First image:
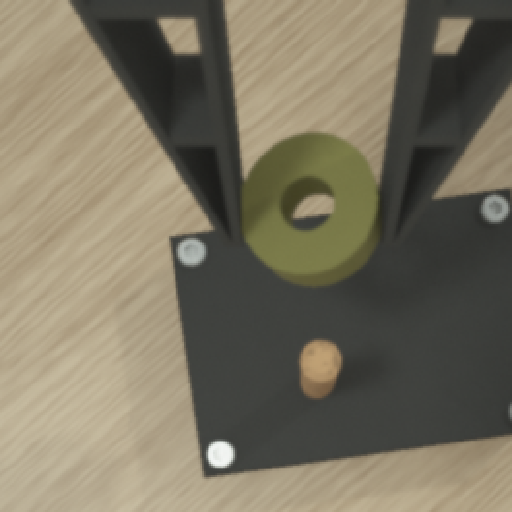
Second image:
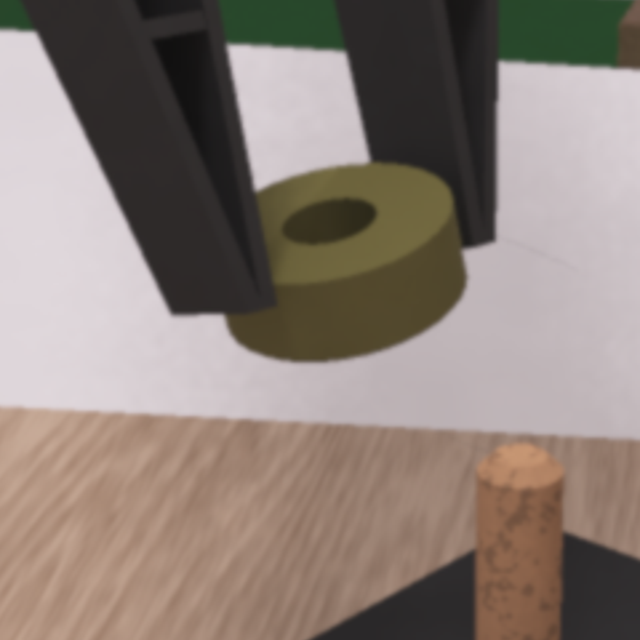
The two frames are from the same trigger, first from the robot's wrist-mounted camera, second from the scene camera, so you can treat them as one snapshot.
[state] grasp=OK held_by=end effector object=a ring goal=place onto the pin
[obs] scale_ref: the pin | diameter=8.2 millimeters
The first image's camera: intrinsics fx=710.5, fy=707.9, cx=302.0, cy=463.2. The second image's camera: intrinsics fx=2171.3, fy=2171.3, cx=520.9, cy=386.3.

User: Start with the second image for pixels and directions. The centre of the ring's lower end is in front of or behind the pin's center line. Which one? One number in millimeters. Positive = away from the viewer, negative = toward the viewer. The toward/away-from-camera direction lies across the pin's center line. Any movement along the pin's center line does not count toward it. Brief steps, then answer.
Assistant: Lower end at (347, 298), pin at (520, 454)
Gap along the axis ≈ 9.0 mm
Pushed straight on, it lands at (348, 381)
Its miss has a component of 73.3 px away from the viewer
Scale that way ≈ 4.12 px/mm
Offset = 73.3 / 4.12 = 17.8 mm
Answer: 17.8

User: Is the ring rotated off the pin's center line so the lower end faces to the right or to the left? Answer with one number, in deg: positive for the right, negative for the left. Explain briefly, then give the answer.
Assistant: Lower end at (347, 298)
10 mm back along its center line: (326, 210)
If it were straight, that would be at (345, 202)
The difference has a component of 18.0 px to the left
At about 10.3 px/mm, that's 18.0 / 10.3 = 1.7 mm
Its upper end leans asin(1.7 / 10) = 10° that way, so its lower end points to the right
Answer: 10

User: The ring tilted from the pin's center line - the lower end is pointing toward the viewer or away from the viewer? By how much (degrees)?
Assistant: away, 9 degrees
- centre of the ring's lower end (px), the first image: (317, 220)
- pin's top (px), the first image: (320, 359)
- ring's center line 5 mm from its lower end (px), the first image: (311, 211)
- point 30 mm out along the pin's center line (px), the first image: (325, 332)
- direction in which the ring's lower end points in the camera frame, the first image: [0.23, 0.00, 0.97]
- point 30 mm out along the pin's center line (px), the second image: (525, 146)
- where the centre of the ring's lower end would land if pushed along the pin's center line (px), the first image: (316, 236)
